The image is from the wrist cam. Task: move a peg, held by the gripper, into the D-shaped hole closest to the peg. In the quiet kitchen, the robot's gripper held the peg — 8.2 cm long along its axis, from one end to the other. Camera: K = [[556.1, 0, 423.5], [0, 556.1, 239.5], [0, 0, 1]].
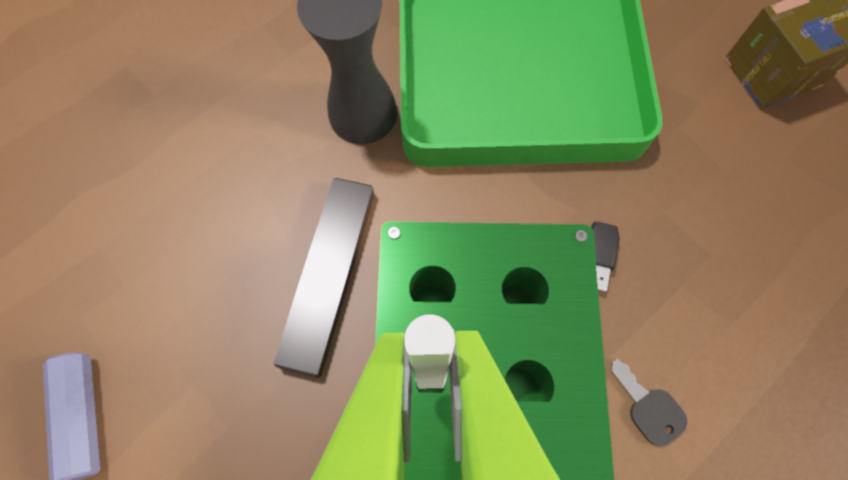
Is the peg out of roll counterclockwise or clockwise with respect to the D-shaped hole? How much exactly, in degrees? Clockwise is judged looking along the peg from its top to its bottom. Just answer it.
counterclockwise, 2°
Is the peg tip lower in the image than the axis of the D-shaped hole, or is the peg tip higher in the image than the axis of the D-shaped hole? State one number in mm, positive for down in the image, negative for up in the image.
1
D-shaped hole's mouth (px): [430, 383]
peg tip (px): [430, 379]
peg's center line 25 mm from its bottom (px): [430, 371]
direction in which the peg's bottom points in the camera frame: [0.01, 0.33, 0.94]
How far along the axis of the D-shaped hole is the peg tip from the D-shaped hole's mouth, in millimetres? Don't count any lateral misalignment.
Unclear from nearly end-on: about 7 to 30 mm. A side view would help.
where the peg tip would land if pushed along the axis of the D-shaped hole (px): [430, 385]
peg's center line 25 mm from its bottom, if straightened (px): [430, 371]
